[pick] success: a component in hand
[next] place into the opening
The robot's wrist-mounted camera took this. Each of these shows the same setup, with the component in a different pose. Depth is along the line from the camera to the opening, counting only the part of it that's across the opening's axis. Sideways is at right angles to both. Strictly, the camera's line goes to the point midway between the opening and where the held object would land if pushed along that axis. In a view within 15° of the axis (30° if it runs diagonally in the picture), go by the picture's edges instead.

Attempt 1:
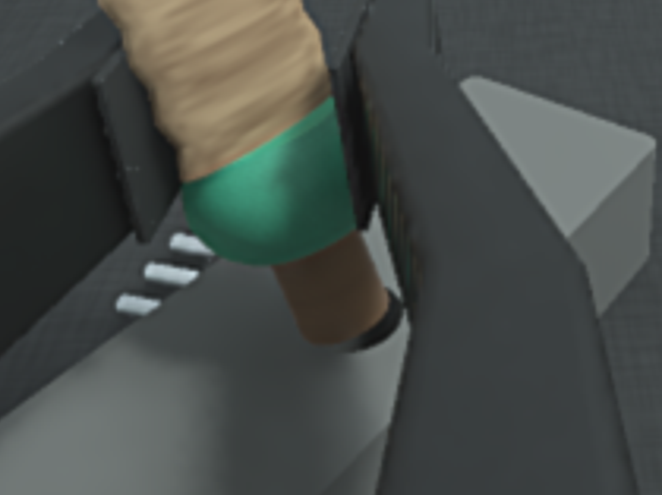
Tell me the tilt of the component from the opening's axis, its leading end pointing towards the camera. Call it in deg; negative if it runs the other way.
15
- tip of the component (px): [346, 317]

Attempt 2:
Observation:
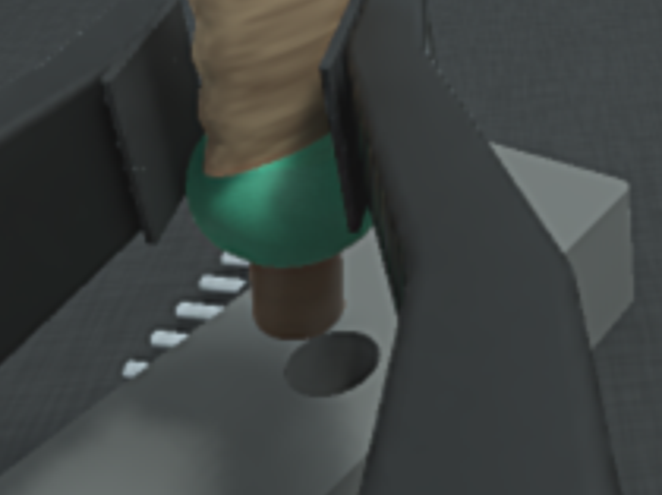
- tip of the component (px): [299, 312]

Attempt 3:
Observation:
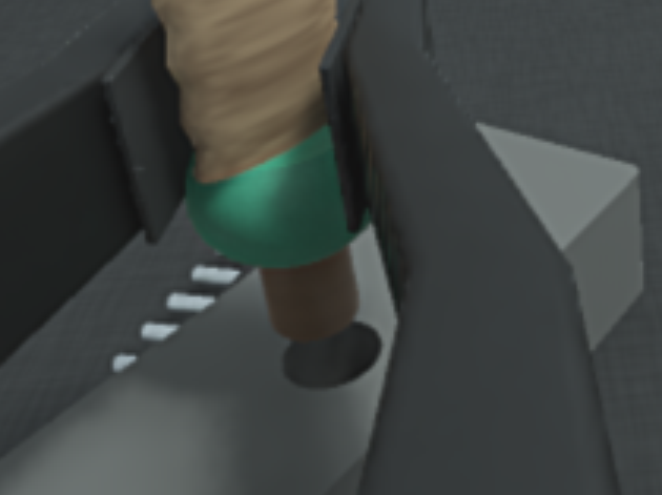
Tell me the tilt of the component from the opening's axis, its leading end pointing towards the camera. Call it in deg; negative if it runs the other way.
0
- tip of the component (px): [316, 312]

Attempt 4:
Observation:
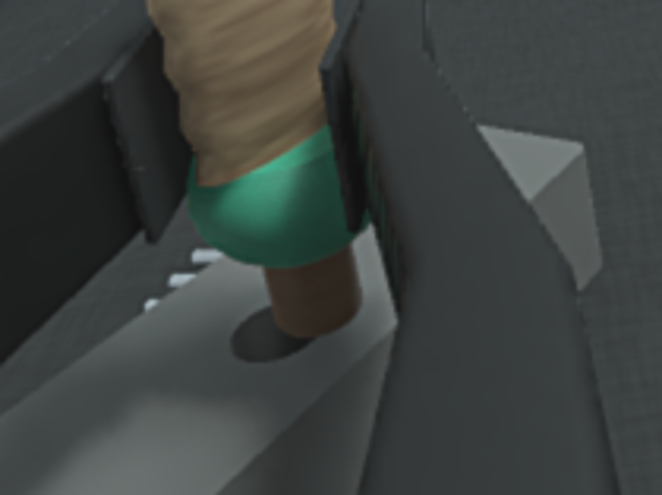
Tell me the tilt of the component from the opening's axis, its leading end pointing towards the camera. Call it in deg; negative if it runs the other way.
-5
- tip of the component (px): [319, 308]

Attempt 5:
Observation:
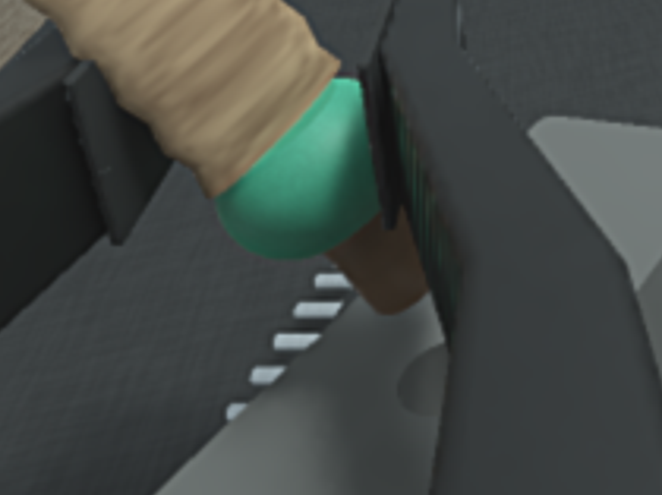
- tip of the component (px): [411, 282]

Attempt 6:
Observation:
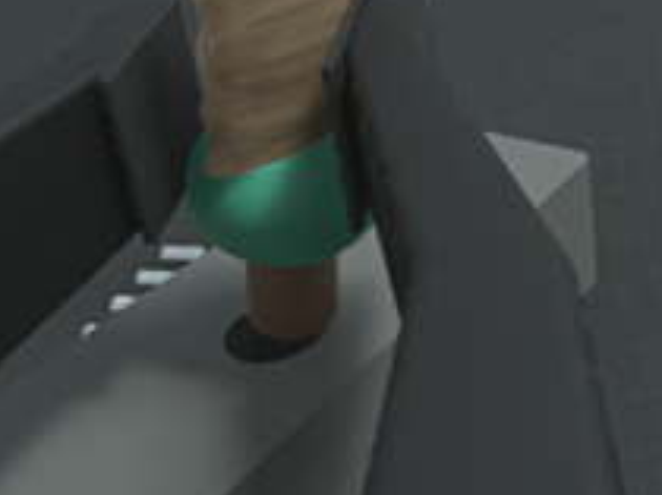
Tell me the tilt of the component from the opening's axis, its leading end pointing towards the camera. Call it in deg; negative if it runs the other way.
-7
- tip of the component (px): [294, 309]
